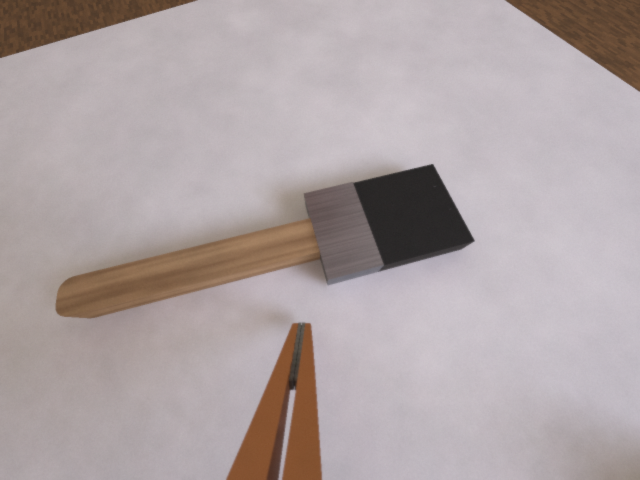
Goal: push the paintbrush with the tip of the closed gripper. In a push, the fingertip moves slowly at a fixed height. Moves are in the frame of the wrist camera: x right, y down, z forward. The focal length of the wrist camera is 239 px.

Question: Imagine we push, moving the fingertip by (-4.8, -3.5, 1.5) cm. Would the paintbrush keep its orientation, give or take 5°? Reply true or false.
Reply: false
